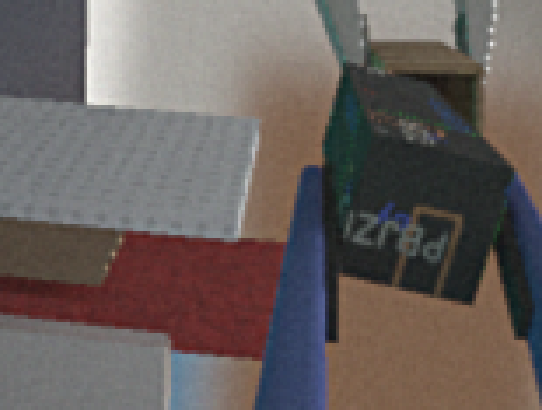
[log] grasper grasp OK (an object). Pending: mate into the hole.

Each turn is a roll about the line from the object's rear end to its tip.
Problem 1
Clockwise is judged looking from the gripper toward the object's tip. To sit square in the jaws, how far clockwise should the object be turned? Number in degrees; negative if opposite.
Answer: -15

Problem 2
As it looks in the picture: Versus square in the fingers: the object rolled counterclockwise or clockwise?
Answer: clockwise

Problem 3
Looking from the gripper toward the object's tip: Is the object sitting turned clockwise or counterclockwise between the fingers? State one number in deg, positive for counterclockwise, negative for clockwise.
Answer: -15
